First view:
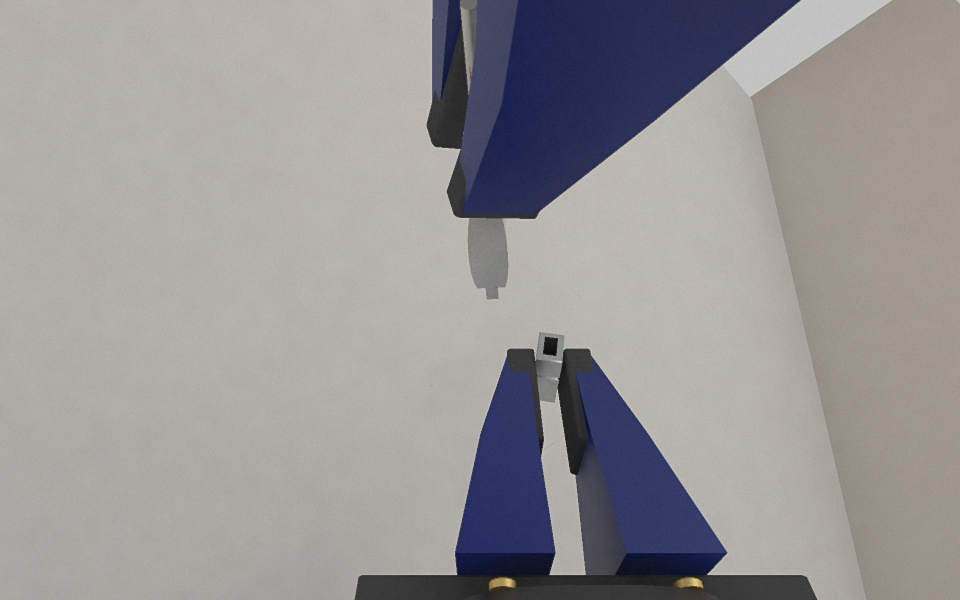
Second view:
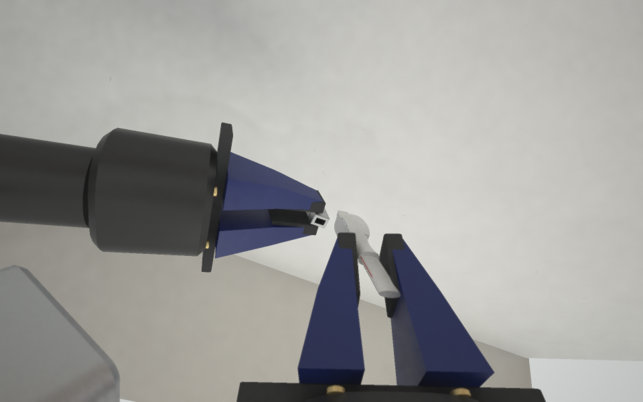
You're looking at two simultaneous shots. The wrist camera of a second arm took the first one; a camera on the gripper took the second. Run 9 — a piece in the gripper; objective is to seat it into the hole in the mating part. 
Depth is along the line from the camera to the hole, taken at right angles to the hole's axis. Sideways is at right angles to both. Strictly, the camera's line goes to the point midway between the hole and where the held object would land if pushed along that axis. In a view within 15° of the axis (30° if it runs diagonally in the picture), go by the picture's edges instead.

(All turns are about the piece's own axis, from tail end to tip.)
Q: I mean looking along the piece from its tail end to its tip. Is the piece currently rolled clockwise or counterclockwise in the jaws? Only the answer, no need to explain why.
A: Clockwise

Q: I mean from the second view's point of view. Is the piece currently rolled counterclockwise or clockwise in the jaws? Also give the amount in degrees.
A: 15° clockwise

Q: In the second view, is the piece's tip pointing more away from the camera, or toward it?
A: Away
